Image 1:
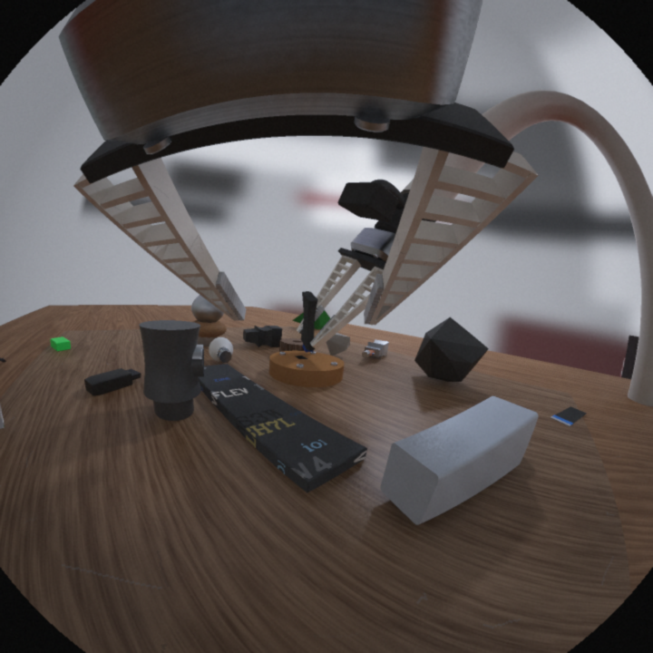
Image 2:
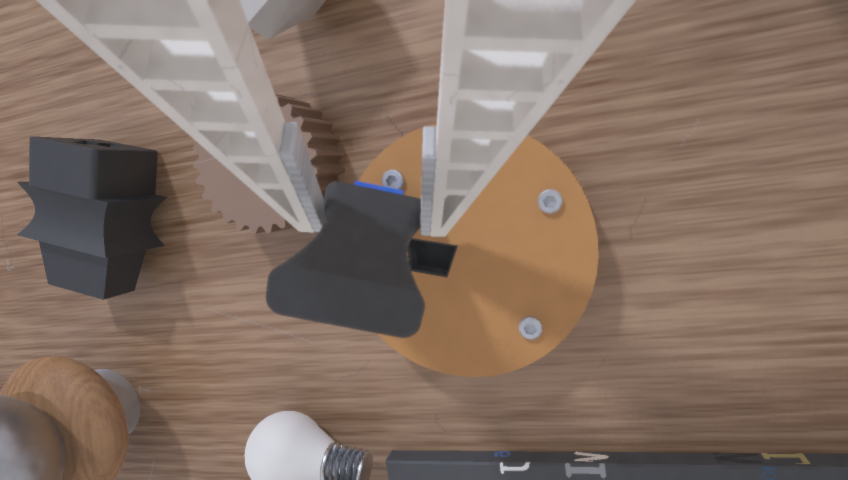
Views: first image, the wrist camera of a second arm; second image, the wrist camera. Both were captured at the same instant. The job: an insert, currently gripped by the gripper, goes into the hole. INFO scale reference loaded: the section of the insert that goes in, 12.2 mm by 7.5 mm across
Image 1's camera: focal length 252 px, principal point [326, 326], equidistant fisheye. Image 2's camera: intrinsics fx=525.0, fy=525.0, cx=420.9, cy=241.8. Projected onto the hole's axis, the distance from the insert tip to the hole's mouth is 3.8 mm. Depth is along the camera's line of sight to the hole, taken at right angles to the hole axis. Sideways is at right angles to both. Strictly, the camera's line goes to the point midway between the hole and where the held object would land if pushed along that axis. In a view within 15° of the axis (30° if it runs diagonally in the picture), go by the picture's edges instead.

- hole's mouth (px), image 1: [300, 357]
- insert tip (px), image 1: [307, 349]
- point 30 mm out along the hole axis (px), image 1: [303, 324]
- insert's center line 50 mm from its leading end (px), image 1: [309, 301]
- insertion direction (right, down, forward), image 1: [-0.10, 0.99, 0.12]
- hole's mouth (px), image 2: [430, 257]
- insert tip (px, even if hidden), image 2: [377, 198]
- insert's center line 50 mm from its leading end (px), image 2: [350, 286]
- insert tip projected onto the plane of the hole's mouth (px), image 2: [382, 197]
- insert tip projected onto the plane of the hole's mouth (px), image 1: [307, 353]

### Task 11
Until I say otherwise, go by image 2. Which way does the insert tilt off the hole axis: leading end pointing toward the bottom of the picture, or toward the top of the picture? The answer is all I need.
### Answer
up

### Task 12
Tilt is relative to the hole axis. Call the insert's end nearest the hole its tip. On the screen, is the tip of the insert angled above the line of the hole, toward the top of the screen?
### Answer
Yes

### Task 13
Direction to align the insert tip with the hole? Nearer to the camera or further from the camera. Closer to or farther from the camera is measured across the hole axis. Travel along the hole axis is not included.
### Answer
nearer

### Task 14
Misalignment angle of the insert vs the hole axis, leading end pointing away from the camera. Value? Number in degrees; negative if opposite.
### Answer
9

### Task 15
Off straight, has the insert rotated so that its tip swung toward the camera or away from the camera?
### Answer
Away from the camera

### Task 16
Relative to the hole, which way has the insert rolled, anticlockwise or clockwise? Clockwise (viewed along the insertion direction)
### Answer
clockwise

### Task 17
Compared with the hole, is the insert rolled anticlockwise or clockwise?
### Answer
clockwise

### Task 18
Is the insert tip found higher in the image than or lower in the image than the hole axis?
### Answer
higher

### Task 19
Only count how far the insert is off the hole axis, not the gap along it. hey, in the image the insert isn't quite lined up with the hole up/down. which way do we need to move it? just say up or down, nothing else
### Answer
down
